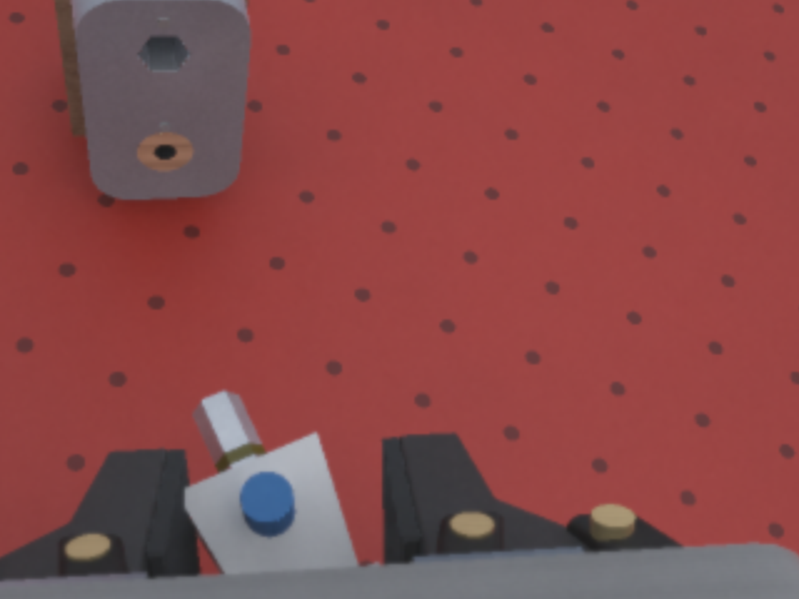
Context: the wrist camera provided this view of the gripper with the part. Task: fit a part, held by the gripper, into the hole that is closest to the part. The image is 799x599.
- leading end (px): (215, 403)
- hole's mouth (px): (164, 54)
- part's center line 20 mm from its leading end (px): (272, 528)
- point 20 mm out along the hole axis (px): (178, 152)

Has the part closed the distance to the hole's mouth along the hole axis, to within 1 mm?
no
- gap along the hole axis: 62 mm
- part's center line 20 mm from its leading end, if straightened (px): (235, 536)
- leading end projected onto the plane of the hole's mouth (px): (164, 67)

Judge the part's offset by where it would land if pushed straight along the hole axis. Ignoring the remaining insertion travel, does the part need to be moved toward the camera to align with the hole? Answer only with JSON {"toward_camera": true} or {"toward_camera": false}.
{"toward_camera": true}

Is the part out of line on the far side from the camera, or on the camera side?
On the far side from the camera, 3 mm.

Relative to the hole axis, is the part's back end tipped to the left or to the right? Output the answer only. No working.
right

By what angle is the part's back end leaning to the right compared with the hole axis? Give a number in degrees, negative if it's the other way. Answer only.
15

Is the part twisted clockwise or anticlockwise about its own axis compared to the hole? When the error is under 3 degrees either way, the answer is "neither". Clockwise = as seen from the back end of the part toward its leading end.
anticlockwise

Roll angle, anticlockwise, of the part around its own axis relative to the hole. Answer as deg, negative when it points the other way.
9

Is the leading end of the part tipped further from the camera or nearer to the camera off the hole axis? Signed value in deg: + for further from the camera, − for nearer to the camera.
-3

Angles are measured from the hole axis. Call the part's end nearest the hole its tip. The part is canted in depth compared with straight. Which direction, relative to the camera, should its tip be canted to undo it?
Away from the camera
